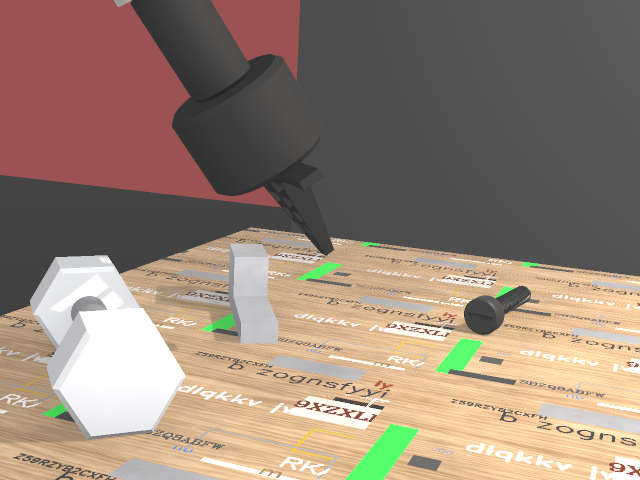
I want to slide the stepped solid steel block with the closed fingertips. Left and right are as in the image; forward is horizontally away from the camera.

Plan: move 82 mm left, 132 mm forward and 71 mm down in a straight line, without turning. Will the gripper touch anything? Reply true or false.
true
